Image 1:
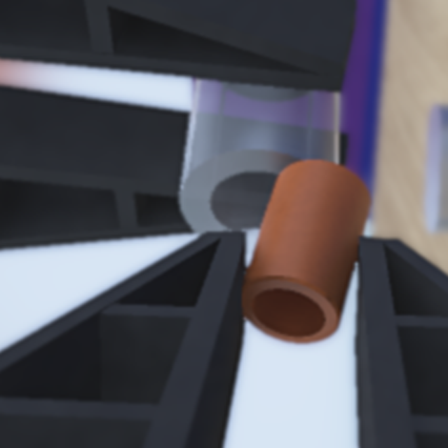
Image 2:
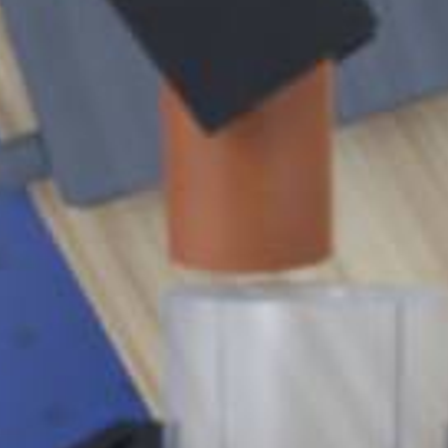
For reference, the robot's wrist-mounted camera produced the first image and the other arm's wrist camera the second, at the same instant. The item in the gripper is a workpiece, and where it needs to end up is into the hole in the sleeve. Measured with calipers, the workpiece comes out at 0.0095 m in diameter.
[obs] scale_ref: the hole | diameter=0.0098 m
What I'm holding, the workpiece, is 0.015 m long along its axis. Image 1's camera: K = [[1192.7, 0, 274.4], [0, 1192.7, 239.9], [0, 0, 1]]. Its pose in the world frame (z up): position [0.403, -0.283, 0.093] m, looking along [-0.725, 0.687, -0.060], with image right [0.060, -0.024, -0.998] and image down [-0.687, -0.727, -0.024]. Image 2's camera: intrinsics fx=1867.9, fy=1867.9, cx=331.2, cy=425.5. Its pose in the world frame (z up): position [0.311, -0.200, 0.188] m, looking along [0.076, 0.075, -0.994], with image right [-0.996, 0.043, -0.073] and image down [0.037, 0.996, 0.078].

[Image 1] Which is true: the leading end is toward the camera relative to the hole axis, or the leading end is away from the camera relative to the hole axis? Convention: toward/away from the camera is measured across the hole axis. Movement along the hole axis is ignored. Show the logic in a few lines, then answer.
Image 1: leading end at [323, 195], hole at [258, 205]
Image 2: leading end at [250, 253], hole at [310, 292]
Let g be the gap along the axis, d the offset away from image 1's camera, and s the offset to the right in image 1
s ≈ 6.3 mm
In image 1 it looks -1.4 mm out along the axis: 0.74 g + 0.67 d - 0.02 s = -1.4
In image 2 it looks -3.4 mm across the axis (right is positive): 1.0 d + 0.05 s = -3.4
Solving: g = 1.6 mm, d = -3.7 mm
Answer: Toward
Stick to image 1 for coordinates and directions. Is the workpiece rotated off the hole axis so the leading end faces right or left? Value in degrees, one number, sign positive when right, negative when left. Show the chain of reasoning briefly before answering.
Leading end at [323, 195]
10 mm back along its center line: [300, 273]
If it were straight, that would be at [321, 276]
The difference has a component of 21.1 px left
At about 11.02 px/mm, that's 21.1 / 11.02 = 1.9 mm
Its tail end leans asin(1.9 / 10) = 11° that way, so its leading end points right
Answer: 11
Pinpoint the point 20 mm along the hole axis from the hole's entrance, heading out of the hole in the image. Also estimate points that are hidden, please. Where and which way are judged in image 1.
[245, 372]
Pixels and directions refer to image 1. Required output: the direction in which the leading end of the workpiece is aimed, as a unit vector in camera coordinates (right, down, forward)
[0.24, -0.73, 0.64]
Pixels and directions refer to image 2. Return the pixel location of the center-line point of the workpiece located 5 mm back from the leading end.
[248, 166]
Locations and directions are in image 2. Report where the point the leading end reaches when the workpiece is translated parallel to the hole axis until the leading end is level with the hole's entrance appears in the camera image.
[250, 283]
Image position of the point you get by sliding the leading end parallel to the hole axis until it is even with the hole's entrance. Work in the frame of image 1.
[324, 182]
